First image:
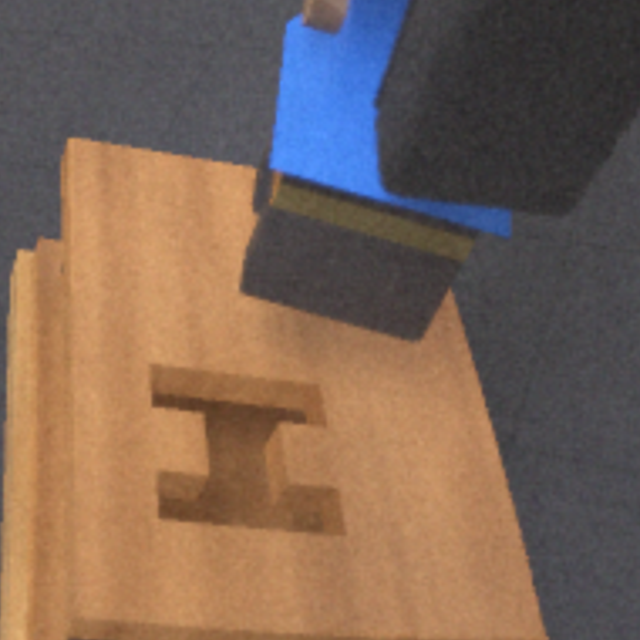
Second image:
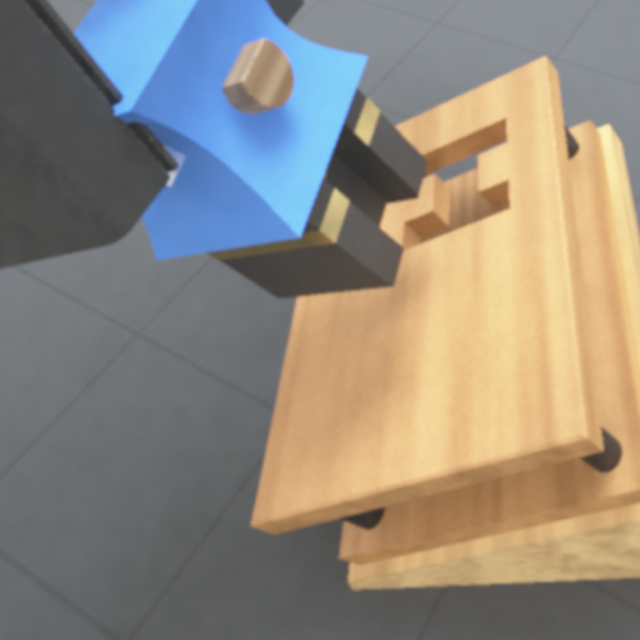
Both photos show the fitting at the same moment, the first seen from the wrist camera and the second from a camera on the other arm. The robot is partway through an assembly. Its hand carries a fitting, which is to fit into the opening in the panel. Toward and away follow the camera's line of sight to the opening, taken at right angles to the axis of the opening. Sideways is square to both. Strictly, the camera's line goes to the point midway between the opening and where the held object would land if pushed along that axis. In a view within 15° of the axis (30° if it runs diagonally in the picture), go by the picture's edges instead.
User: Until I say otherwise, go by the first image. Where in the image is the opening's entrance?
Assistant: [245, 448]

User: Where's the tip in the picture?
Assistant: [332, 259]

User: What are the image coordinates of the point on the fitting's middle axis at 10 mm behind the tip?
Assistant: [363, 190]

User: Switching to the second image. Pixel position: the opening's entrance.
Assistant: [455, 182]

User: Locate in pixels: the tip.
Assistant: [357, 231]

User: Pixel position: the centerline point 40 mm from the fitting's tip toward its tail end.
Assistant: [125, 41]

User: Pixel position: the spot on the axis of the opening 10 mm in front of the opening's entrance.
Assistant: [420, 146]

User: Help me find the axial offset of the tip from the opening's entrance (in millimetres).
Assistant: 13.7 mm

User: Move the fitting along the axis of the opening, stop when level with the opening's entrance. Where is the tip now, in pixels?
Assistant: [413, 277]

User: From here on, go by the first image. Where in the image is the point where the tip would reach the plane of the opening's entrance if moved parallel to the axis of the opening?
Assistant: [289, 341]

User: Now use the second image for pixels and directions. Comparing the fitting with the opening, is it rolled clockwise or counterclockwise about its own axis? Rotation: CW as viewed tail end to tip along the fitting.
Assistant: clockwise

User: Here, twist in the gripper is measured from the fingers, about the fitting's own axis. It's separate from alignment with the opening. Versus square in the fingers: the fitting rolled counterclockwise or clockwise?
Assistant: clockwise

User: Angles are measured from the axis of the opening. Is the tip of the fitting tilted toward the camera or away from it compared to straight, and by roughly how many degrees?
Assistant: Away from the camera, 3°

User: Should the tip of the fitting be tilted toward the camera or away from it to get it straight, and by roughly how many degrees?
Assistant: Toward the camera, 3°

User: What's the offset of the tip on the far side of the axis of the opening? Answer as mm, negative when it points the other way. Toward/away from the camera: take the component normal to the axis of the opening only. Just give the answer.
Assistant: -8.6

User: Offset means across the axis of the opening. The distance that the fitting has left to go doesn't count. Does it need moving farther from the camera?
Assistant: Yes.
